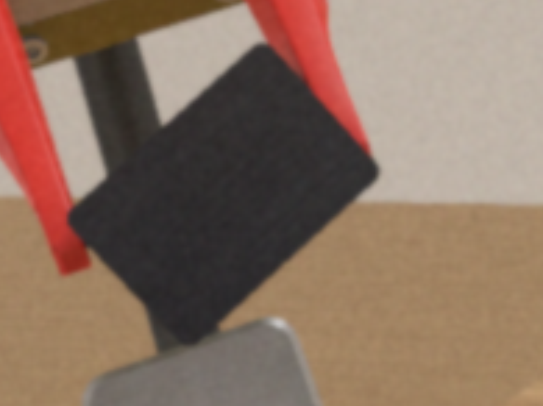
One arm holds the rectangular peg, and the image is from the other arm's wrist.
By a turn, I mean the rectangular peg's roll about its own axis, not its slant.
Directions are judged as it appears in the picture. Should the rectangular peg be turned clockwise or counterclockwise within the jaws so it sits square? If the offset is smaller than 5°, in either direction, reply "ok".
Clockwise

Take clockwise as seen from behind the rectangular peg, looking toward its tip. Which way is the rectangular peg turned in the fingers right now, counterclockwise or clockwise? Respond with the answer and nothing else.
Clockwise

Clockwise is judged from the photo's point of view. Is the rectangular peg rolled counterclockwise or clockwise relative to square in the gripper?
Counterclockwise
